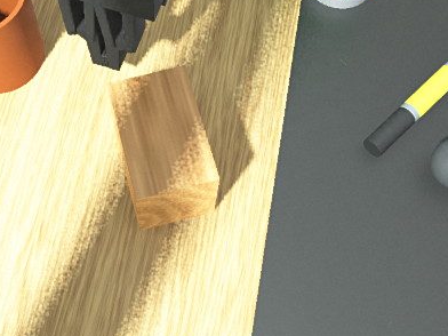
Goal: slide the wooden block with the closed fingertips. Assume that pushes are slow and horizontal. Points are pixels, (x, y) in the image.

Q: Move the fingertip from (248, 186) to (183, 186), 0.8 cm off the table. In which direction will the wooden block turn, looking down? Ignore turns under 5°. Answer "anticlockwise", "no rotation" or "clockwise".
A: clockwise
